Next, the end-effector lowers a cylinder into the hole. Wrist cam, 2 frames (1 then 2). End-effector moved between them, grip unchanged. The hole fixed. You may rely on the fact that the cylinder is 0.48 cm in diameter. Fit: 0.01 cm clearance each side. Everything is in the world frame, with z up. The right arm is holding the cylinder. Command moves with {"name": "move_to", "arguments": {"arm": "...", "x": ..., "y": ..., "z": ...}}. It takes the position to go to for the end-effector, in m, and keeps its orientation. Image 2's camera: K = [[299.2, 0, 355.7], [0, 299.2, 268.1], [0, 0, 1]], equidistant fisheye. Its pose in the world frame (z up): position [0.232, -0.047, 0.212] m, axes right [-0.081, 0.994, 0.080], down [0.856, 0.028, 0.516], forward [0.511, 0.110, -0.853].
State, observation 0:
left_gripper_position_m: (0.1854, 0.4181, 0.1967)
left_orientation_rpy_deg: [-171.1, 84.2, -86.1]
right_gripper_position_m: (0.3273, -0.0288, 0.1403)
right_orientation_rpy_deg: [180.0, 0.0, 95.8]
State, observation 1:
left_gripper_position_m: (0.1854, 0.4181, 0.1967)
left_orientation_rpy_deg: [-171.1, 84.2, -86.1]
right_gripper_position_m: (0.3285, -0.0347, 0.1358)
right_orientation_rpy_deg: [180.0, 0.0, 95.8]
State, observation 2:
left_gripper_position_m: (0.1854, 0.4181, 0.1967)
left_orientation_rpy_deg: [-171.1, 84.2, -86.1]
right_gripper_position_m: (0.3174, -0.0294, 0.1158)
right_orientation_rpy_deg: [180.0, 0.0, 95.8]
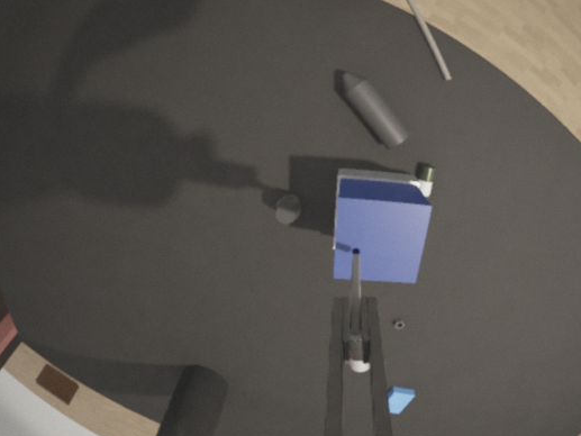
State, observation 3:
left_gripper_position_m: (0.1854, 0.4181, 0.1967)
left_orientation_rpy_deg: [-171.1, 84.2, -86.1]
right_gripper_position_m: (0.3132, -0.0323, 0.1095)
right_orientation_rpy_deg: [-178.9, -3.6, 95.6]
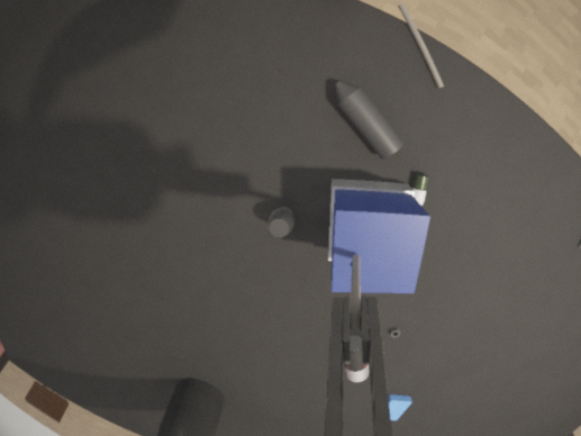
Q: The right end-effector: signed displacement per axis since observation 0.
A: (-0.0141, -0.0035, -0.0308)
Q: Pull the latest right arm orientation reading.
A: [-178.9, -3.6, 95.6]
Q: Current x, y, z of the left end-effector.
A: (0.1854, 0.4181, 0.1967)
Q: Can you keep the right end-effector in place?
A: {"name": "move_to", "arguments": {"arm": "right", "x": 0.3132, "y": -0.0323, "z": 0.1095}}
